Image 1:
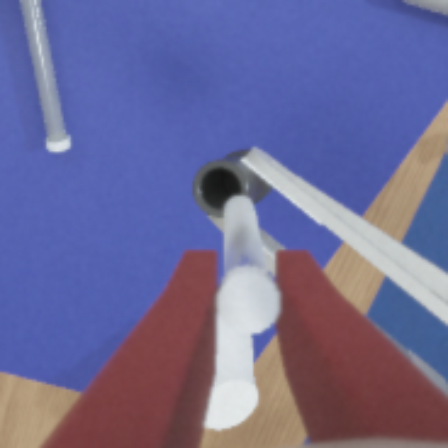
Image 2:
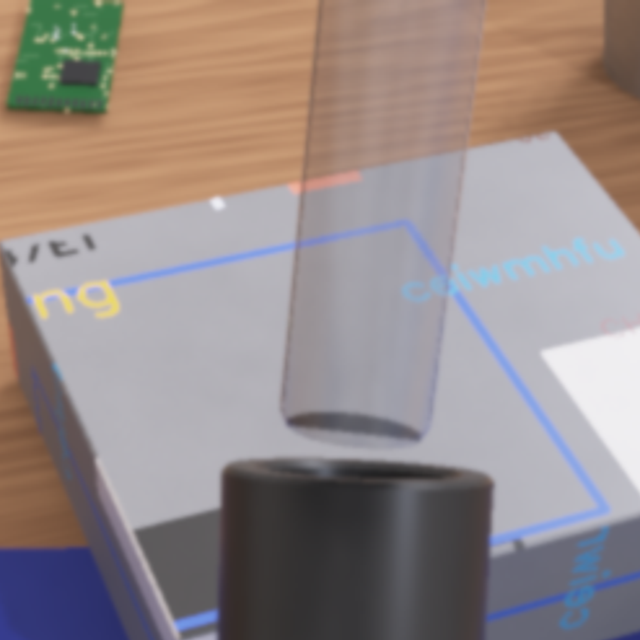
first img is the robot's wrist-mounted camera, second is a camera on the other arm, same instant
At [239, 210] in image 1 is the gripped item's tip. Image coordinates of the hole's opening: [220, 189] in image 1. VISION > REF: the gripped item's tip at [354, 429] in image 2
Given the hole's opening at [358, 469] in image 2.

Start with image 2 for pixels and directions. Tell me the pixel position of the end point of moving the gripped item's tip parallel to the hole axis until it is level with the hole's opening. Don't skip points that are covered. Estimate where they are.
[351, 481]
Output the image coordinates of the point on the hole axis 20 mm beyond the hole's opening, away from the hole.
[371, 170]
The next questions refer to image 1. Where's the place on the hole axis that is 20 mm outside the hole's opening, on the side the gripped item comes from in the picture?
[206, 195]
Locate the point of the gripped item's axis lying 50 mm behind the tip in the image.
[243, 248]
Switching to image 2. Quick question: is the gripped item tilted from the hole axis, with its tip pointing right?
No
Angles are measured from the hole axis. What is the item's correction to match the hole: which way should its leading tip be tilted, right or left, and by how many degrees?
Right, 3.9 degrees
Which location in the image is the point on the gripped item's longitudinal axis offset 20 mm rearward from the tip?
[390, 102]
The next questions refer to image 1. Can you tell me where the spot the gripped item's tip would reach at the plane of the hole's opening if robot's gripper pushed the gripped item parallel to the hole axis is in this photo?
[241, 208]
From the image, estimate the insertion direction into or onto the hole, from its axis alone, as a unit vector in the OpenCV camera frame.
[0.19, -0.08, 0.98]
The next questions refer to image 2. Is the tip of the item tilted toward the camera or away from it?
away
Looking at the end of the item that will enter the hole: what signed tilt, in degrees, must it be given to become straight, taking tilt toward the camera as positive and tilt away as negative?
10.9°
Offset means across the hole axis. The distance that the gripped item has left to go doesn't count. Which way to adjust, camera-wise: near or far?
Far.
